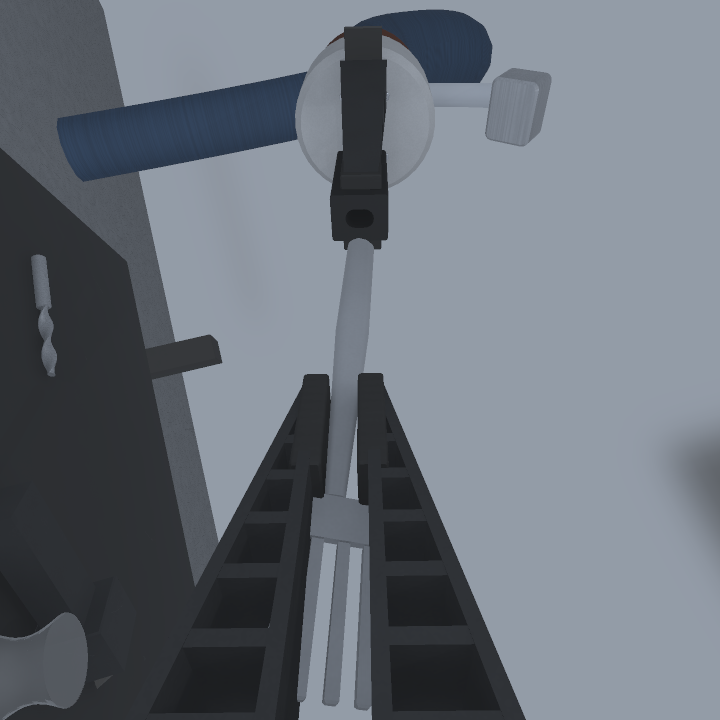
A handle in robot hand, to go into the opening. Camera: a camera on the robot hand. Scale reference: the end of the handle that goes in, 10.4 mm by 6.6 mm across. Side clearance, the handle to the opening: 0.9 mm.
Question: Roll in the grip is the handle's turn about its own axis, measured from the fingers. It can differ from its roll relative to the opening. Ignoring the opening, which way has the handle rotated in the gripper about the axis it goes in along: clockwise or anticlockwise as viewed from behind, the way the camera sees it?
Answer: clockwise
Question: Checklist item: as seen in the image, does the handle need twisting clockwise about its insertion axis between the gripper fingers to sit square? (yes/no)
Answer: No
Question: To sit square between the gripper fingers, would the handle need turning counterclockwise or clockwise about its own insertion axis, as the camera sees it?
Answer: Counterclockwise
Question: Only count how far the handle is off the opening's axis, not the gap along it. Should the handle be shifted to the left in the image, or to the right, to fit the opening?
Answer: It should be shifted to the left.
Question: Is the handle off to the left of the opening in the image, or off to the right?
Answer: It's off to the right.
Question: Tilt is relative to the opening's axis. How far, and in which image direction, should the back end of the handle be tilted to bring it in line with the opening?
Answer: 2° to the right
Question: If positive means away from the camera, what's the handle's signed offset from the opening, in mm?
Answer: +2 mm
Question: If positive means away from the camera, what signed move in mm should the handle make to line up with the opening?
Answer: -2 mm
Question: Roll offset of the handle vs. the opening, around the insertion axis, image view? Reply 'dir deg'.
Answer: cw 14
